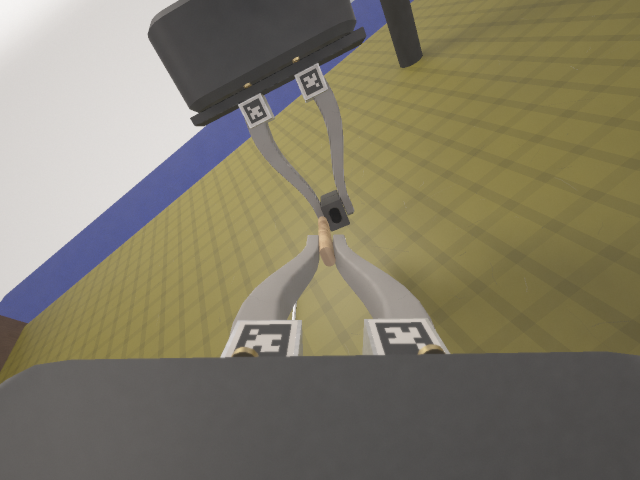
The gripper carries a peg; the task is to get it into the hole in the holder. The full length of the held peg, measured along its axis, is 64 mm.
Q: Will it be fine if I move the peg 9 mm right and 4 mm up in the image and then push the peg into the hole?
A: Yes. It's already straight, so go ahead.
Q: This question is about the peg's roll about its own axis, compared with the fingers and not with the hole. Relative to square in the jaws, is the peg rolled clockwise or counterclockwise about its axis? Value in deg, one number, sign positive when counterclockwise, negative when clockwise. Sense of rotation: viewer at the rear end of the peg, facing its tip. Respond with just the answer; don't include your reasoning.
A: 23
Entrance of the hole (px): (335, 215)
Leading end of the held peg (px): (323, 223)
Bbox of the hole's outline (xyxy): [329, 208, 341, 223]
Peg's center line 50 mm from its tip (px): (326, 247)
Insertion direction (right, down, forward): [-0.01, -0.33, 0.94]
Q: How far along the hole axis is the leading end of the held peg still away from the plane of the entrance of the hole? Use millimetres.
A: Hard to tell from nearly end-on: roughly 0 to 13 mm. A look from the side would help.
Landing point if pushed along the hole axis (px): (323, 220)
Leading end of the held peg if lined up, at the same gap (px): (336, 218)
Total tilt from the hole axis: 1°
